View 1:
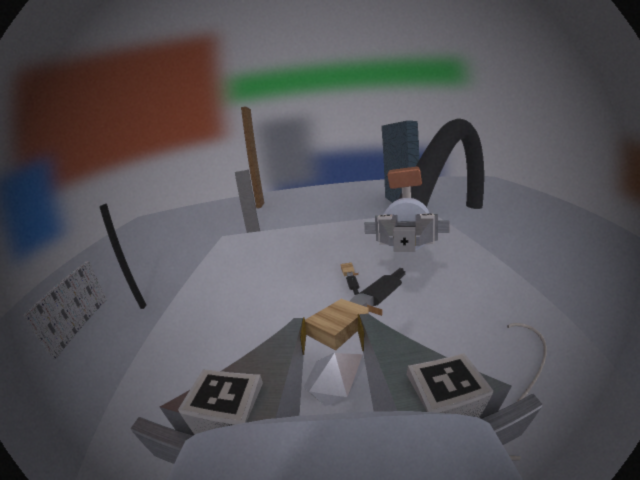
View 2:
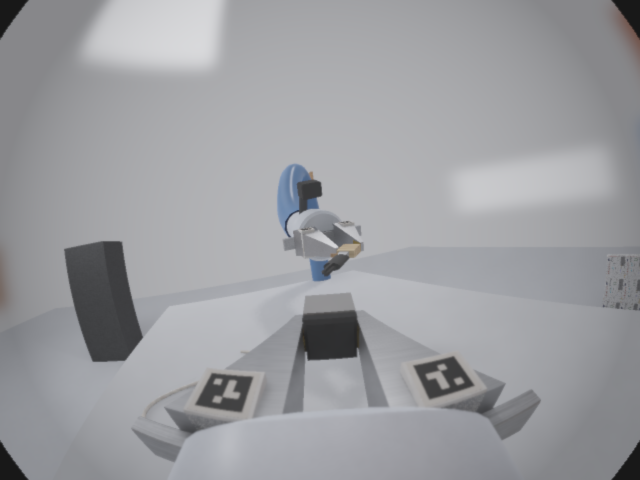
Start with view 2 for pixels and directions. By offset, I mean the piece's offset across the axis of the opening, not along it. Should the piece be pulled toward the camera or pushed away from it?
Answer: pulled

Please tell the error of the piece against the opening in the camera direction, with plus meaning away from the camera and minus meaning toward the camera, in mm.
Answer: +4 mm

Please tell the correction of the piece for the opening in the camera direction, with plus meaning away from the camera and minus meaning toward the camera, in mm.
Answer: -4 mm

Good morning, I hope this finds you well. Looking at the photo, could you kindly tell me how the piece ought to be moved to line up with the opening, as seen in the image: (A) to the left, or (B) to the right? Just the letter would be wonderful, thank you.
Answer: B

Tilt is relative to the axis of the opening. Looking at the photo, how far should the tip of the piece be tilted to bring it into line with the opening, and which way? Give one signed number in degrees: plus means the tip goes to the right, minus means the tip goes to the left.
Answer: 22°
